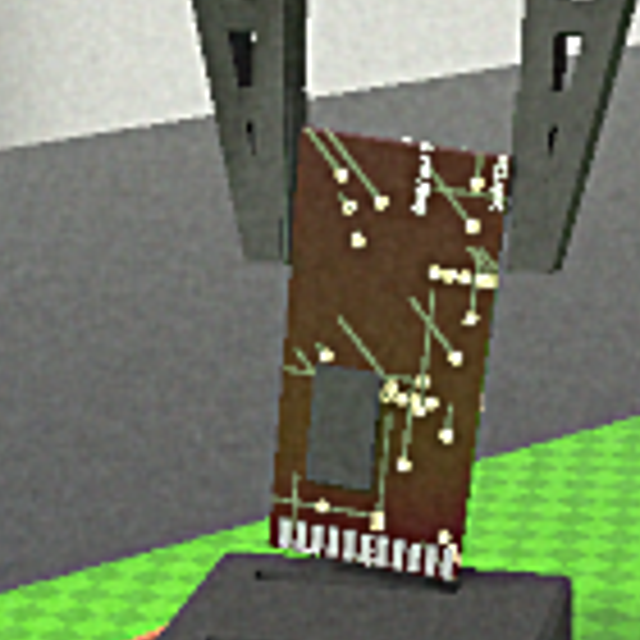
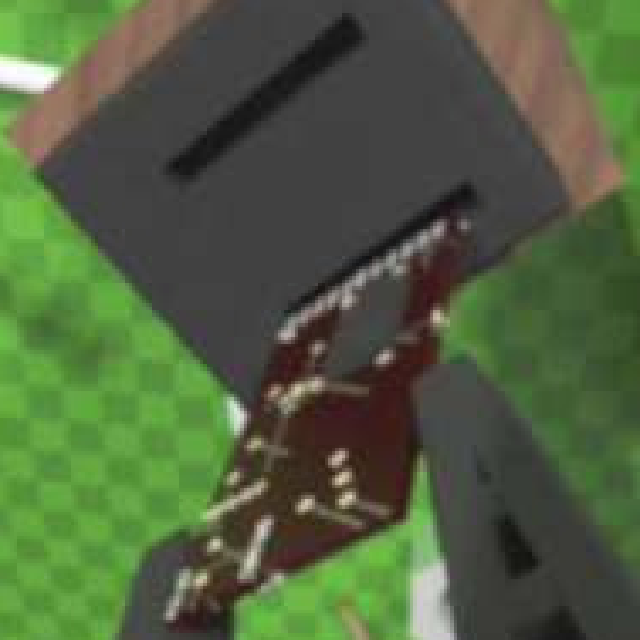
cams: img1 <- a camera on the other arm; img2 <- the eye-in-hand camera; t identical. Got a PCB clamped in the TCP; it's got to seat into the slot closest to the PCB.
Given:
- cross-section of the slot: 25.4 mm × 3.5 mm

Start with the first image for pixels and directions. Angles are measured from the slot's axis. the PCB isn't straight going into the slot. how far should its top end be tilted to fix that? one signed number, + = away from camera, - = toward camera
+2°

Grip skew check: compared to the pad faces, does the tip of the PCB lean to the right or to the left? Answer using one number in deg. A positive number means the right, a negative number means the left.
-7

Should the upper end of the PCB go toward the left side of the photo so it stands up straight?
Yes

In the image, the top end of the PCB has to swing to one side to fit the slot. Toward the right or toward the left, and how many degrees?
Toward the left, 6°

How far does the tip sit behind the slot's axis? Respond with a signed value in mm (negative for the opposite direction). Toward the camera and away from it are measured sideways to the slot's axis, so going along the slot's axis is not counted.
0

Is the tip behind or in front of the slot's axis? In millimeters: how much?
0 mm

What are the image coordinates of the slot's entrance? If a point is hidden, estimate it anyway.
(356, 581)

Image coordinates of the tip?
(363, 562)

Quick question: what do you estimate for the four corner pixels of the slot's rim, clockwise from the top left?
(259, 568), (462, 583), (456, 594), (251, 578)

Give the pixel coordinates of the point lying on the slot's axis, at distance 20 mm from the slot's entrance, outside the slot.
(352, 422)

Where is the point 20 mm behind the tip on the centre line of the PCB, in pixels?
(379, 404)

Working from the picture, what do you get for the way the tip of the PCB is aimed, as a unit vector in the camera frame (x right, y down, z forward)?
[-0.07, 0.86, 0.50]

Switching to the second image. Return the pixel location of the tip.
(371, 274)

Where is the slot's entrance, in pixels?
(378, 260)

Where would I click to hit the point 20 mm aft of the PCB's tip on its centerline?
(340, 369)

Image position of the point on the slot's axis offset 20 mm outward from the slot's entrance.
(369, 341)

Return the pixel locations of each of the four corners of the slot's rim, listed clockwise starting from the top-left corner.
(280, 311), (467, 179), (486, 205), (299, 334)

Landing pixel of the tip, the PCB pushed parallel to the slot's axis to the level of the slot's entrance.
(372, 265)

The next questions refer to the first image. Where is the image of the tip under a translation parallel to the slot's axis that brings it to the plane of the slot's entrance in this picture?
(363, 581)
